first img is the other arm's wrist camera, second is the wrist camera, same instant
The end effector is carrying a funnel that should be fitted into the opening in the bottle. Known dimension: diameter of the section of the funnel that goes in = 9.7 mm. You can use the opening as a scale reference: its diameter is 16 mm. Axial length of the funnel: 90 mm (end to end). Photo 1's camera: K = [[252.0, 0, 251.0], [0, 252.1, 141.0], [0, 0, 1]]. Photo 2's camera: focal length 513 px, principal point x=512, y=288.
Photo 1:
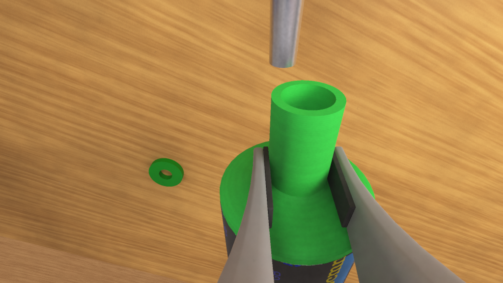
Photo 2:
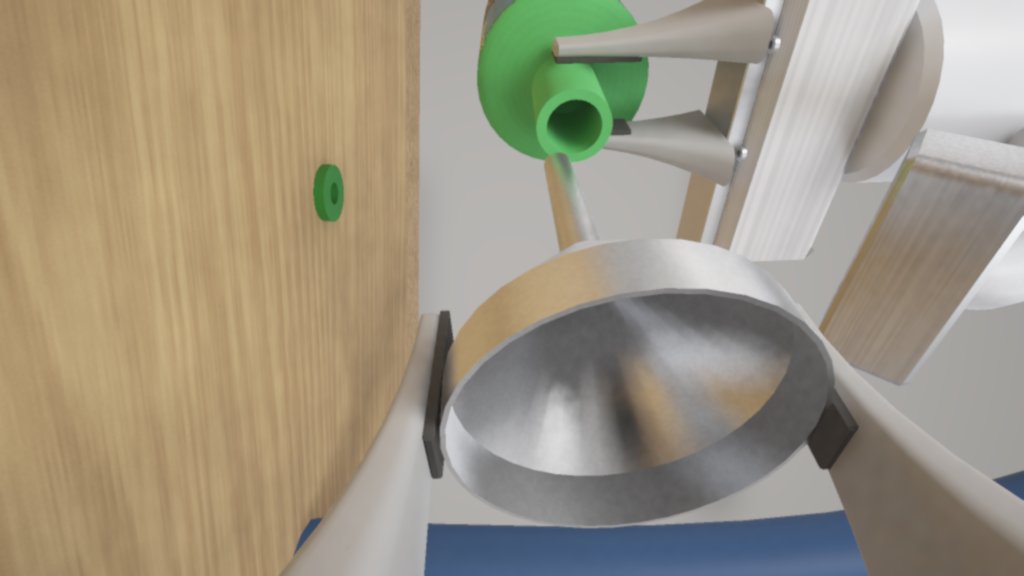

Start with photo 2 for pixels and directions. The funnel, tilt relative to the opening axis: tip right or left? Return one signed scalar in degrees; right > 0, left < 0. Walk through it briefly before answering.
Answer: Tip at x=557, y=165
50 mm back along its center line: x=587, y=273
If it were straight, that would be at x=576, y=273
The difference has a component of 10.9 px right
At about 4.85 px/mm, that's 10.9 / 4.85 = 2.2 mm
Its tail end leans asin(2.2 / 50) = 3° that way, so its tip points left
Final answer: -3
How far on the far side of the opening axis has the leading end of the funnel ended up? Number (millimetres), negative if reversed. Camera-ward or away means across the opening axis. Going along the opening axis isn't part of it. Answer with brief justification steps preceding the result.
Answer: Photo 2: tip at x=557, y=165, opening at x=574, y=127
Photo 1: tip at x=282, y=62, opening at x=308, y=96
Let g be the gap along the axis, d the offset away from photo 2's camera, and s the offset to the right in photo 2
s ≈ -6.9 mm
In photo 2 it looks 8.5 mm out along the axis: 0.4 g + 0.92 d + 0.05 s = 8.5
In photo 1 it looks 8.9 mm out along the axis: 0.89 g - 0.23 d - 0.41 s = 8.9
Solving: g = 8.4 mm, d = 6.0 mm
Final answer: +6.0
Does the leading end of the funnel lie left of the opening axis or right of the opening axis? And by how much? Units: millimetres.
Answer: left, 6.9 mm
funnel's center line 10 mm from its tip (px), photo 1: x=285, y=25
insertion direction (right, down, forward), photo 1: [0.01, 0.78, 0.62]
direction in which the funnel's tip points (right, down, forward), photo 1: [0.01, 0.75, 0.66]
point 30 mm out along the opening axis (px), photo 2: x=587, y=176
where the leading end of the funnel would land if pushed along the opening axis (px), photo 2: x=555, y=152
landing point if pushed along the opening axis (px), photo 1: x=280, y=88
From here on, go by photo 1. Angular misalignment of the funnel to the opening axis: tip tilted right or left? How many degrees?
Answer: left, 1 deg
